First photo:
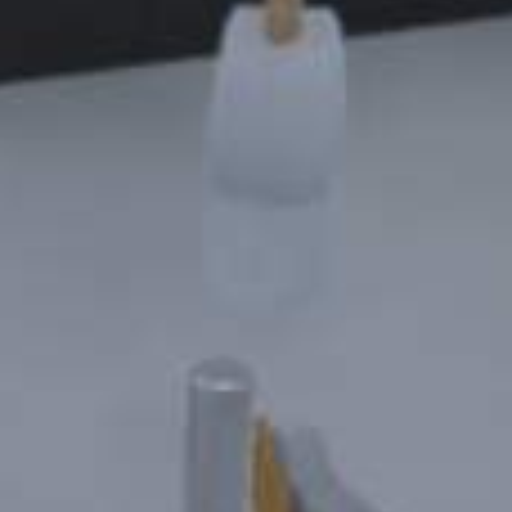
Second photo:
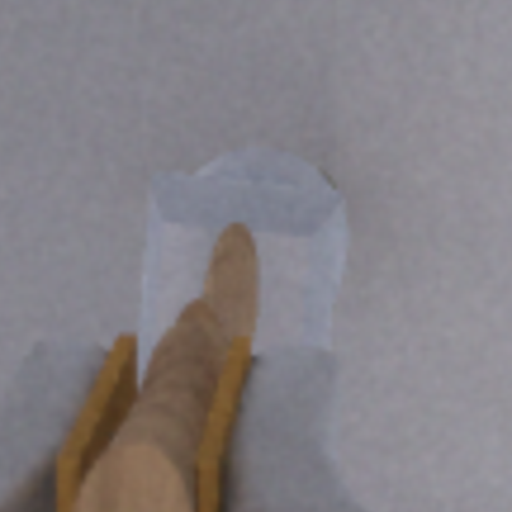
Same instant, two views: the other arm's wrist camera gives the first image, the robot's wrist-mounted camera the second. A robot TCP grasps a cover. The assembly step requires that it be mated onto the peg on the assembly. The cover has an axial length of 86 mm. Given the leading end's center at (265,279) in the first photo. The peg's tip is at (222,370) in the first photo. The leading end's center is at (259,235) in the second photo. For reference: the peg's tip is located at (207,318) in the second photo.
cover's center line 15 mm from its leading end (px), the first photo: (273,155)
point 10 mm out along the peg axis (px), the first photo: (226,287)
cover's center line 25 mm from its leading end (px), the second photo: (235,293)
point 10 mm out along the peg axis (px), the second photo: (197,331)
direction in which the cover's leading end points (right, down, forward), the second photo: [0.03, -0.22, 0.98]
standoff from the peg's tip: 7.7 mm
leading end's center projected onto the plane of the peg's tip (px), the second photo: (265,229)
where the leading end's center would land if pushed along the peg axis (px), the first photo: (261,341)
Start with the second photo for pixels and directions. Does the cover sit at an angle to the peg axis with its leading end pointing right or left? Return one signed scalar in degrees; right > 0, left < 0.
0.5
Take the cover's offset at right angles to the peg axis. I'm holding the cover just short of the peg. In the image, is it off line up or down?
up
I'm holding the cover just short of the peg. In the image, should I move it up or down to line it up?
down
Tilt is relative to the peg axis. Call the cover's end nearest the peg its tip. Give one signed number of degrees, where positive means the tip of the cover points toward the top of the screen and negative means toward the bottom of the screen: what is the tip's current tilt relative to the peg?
5.2
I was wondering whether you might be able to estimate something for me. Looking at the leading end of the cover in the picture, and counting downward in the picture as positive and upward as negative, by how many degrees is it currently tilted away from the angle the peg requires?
-5.2°
